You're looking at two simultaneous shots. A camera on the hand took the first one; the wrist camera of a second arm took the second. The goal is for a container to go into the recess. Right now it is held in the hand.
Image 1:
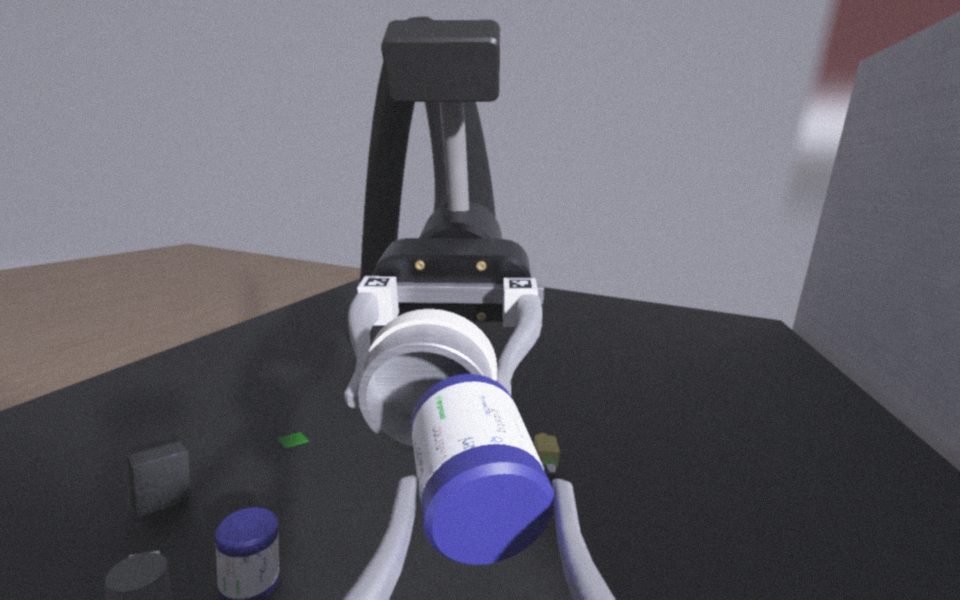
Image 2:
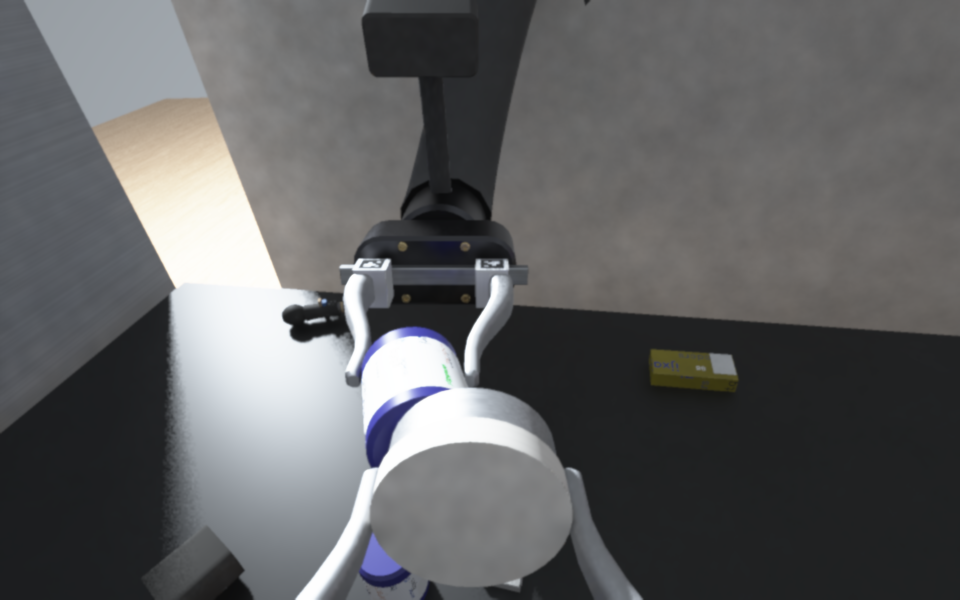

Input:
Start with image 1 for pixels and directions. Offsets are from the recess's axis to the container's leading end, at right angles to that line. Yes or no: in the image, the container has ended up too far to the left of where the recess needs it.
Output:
No
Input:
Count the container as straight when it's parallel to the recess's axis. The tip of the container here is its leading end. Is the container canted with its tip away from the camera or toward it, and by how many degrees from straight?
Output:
Tip away from the camera, 3°
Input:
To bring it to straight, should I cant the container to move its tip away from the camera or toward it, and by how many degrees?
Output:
Tip toward the camera, 3°
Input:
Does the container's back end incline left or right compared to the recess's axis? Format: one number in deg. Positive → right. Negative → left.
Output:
13
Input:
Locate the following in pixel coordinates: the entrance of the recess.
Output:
(424, 402)
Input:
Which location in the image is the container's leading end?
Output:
(462, 415)
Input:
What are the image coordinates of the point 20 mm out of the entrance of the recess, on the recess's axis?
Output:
(416, 438)
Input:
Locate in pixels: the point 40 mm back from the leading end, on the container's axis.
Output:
(486, 500)
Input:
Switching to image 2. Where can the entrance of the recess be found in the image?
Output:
(472, 454)
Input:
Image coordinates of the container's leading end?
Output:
(427, 448)
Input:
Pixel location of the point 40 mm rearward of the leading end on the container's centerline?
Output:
(412, 377)
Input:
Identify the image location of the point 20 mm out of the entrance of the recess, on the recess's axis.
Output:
(473, 412)
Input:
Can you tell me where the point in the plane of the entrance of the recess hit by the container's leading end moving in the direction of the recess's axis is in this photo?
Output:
(425, 459)
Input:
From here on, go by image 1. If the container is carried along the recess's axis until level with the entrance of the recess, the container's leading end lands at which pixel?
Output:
(463, 407)
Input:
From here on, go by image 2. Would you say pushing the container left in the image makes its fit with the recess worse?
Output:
Yes
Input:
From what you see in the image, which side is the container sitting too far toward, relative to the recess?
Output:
The left
